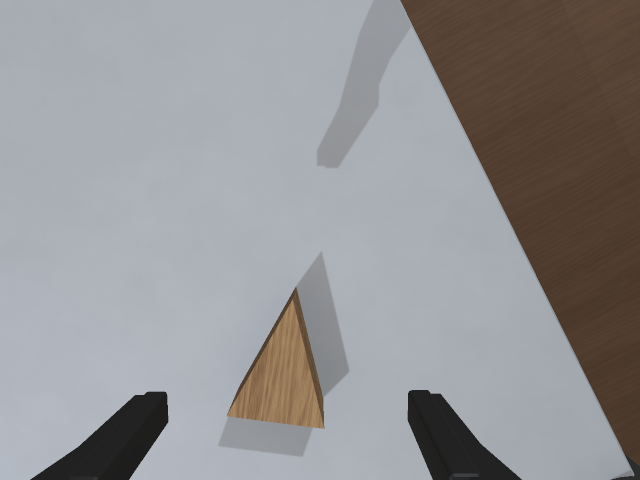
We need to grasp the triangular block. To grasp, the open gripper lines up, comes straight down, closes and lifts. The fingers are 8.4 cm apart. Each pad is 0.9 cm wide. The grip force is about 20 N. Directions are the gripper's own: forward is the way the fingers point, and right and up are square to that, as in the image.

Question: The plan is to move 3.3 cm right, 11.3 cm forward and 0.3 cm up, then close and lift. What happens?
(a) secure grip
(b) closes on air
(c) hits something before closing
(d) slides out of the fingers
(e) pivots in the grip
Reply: c

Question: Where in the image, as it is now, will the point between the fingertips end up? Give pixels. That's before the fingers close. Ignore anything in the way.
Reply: (349, 303)

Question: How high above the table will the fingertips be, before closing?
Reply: 1.0 cm
